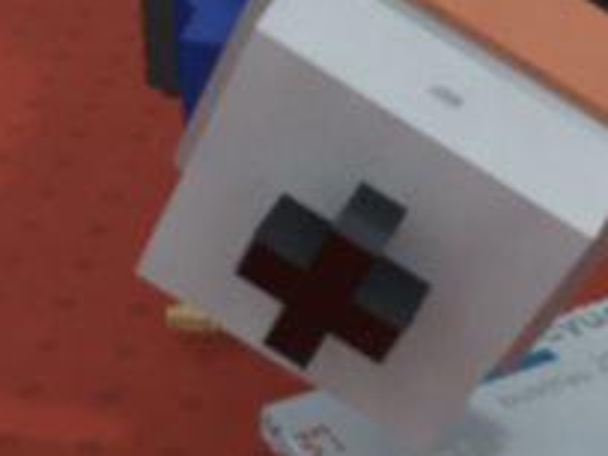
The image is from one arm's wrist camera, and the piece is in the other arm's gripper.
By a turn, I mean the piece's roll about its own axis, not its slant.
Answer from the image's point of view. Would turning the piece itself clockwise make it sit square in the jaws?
no
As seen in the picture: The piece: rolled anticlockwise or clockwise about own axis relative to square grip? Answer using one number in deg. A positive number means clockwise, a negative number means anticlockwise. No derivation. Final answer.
25
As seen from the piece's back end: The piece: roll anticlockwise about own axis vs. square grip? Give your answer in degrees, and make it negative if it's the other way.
25
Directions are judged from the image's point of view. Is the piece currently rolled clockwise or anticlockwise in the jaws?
clockwise
